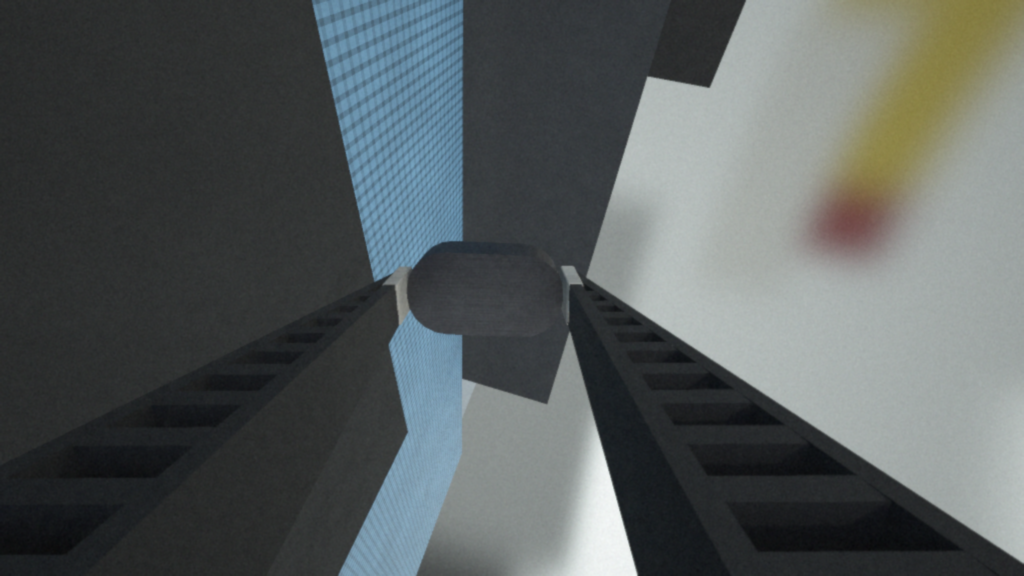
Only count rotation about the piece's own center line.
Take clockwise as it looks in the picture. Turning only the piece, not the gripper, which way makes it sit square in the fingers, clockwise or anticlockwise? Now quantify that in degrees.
3° anticlockwise

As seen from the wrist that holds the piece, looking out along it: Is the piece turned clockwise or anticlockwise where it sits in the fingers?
Clockwise

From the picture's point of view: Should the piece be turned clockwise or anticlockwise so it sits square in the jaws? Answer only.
Anticlockwise
